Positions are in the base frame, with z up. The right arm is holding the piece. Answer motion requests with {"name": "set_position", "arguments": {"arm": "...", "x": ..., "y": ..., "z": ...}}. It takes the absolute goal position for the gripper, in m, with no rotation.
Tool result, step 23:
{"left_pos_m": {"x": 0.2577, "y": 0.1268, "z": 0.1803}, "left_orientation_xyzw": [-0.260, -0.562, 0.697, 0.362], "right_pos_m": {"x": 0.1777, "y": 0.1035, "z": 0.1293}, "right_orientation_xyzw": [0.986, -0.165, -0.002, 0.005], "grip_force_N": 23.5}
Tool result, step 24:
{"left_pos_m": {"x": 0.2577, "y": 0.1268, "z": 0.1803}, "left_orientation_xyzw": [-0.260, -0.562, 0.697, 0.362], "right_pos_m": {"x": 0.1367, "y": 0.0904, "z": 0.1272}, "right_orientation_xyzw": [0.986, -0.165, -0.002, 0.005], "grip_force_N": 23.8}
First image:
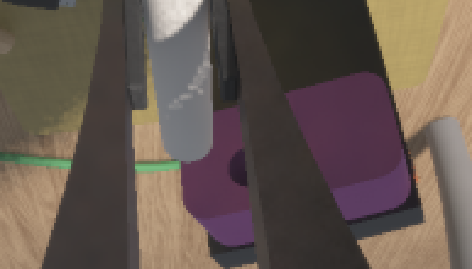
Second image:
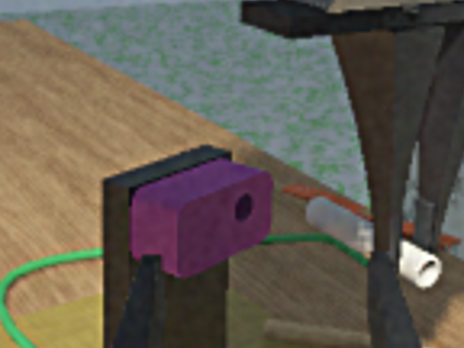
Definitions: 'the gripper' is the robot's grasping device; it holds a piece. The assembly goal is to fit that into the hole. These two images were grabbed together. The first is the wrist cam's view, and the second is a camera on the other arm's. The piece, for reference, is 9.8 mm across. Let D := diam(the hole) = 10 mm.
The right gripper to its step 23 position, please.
{"name": "set_position", "arguments": {"arm": "right", "x": 0.1777, "y": 0.1035, "z": 0.1293}}
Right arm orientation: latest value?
[0.986, -0.165, -0.002, 0.005]
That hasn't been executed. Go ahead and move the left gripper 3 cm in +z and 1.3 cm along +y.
{"name": "set_position", "arguments": {"arm": "left", "x": 0.2577, "y": 0.1398, "z": 0.2103}}
